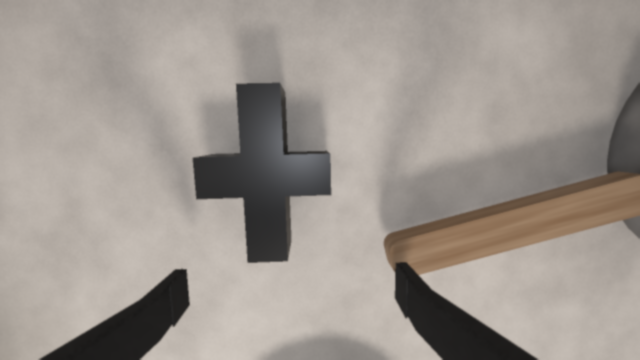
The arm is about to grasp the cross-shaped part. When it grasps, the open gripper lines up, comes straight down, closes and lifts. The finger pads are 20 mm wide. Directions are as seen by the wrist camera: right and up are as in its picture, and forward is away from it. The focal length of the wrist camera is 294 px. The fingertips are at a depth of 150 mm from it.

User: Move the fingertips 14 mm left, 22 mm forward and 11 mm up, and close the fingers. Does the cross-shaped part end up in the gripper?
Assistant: Yes.

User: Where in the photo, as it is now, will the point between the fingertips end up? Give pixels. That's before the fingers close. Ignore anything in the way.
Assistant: (271, 251)

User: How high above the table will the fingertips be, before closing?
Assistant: 16 mm

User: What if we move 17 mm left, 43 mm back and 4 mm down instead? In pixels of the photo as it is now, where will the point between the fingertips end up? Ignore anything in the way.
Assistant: (235, 336)

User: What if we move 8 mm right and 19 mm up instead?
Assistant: (307, 247)

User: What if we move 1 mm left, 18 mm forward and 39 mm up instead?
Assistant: (293, 204)

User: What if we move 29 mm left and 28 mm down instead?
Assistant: (235, 339)

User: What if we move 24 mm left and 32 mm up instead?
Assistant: (246, 221)
